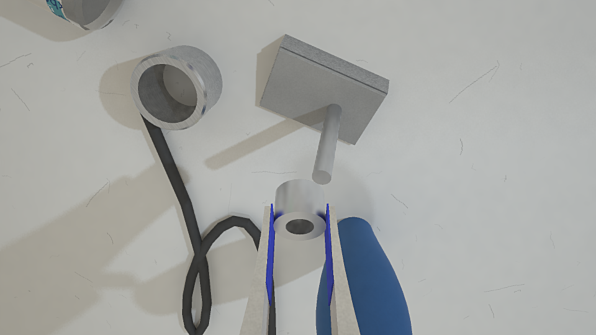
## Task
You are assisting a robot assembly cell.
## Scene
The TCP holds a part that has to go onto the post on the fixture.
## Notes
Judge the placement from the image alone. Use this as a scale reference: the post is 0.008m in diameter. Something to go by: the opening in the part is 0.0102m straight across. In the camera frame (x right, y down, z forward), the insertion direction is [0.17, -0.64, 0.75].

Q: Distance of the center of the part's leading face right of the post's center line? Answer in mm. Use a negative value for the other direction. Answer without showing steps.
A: -7.0
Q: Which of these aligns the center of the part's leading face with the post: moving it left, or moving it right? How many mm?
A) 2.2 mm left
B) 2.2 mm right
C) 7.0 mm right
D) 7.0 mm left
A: C
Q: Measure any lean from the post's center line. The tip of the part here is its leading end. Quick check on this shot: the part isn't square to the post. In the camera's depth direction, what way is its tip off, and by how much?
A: Toward the camera, 6°
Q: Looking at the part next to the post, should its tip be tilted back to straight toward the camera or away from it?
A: Its tip should be tilted back away from the camera.
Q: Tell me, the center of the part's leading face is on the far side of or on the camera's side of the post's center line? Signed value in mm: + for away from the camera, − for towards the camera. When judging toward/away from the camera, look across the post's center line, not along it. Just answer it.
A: -1.6
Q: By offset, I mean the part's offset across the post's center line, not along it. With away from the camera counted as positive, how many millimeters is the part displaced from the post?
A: -1.6 mm
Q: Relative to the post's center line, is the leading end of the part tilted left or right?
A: Left
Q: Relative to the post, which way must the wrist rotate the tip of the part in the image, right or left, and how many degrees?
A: Right, 11 degrees
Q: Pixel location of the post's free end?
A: [321, 177]
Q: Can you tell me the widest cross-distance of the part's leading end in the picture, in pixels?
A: 49
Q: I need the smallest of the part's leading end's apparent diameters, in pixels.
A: 30
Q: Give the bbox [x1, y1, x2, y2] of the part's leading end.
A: [275, 178, 324, 208]
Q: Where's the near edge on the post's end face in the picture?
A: [323, 170]
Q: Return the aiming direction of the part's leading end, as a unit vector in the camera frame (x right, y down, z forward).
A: [0.00, -0.73, 0.68]
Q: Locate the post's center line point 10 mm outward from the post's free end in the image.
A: [318, 194]
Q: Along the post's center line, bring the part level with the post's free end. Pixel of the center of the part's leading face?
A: [305, 171]
